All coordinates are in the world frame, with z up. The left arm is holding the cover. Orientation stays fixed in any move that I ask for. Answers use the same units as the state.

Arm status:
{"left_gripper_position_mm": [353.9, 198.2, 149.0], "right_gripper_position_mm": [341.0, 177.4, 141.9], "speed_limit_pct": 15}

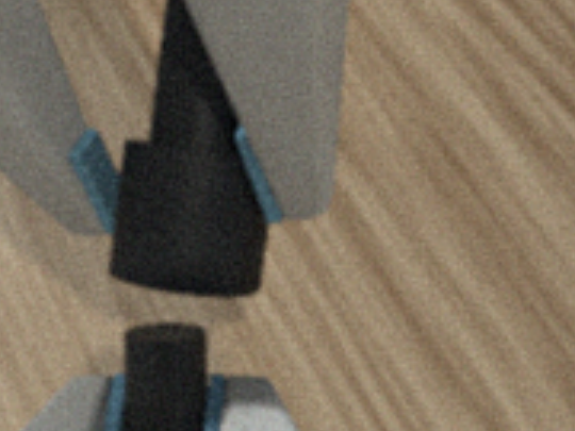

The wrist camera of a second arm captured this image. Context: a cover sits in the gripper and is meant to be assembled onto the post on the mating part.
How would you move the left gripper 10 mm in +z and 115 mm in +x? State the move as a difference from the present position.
[115.0, 0.0, 10.0]
